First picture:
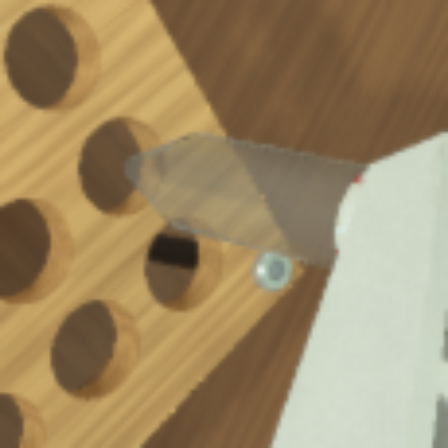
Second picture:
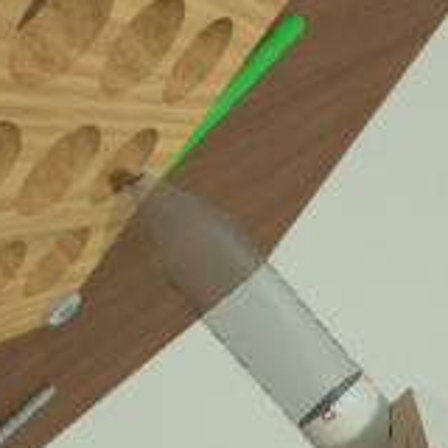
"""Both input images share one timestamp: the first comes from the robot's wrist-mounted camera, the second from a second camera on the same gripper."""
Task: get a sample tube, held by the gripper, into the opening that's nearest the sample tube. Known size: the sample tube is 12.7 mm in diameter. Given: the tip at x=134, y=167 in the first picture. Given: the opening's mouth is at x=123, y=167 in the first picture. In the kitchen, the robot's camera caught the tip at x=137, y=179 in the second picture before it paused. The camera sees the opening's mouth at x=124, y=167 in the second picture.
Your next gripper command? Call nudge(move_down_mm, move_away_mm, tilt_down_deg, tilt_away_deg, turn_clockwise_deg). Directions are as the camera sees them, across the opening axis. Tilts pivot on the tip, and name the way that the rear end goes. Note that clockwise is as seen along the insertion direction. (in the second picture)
nudge(0.0, -0.1, -7, -5, 0)
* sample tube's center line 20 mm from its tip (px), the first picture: x=241, y=192
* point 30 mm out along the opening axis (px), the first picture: x=268, y=183
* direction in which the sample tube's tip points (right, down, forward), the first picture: [-0.82, -0.16, 0.56]
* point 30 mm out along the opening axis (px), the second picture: x=288, y=314
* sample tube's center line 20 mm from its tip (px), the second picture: x=235, y=291
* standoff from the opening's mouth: 2 mm
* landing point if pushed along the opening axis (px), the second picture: x=124, y=167
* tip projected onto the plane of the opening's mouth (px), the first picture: x=124, y=166
